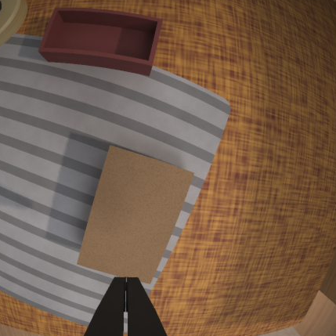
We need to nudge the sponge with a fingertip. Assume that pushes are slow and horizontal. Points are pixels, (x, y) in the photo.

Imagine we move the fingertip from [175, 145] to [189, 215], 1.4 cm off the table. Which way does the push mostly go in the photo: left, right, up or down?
down

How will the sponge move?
It slides, and turns clockwise by about 35° (seen from above).
